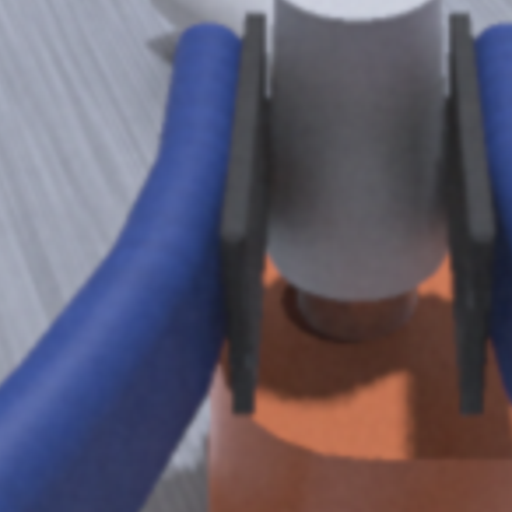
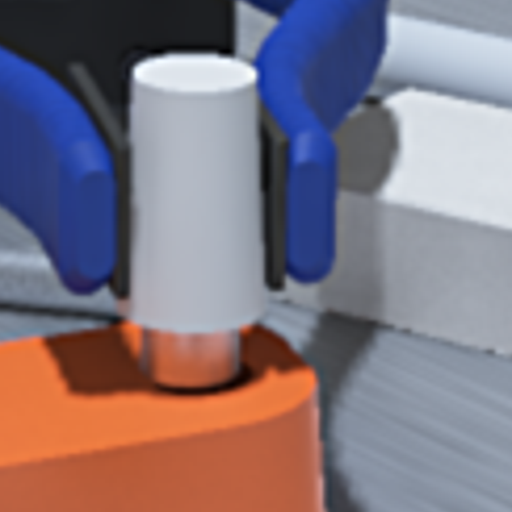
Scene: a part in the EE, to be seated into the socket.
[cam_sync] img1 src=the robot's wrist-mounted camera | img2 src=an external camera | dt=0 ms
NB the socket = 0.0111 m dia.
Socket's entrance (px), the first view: (341, 302)
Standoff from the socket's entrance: 1 mm
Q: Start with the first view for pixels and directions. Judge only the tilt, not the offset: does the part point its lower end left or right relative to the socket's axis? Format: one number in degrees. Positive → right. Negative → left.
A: +5
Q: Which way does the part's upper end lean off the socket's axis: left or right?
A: Left
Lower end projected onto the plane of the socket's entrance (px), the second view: (189, 376)
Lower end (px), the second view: (189, 371)
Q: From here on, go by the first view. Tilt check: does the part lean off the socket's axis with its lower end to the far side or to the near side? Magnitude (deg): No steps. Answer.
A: 1° to the far side
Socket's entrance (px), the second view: (204, 376)
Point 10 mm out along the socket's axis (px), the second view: (198, 292)
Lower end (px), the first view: (357, 302)
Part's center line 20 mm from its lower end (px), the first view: (357, 124)
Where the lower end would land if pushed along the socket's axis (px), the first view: (357, 307)
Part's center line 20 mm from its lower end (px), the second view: (192, 199)
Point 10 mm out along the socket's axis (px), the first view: (350, 216)
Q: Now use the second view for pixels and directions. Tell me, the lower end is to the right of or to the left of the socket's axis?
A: Left
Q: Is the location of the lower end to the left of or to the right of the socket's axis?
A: Left
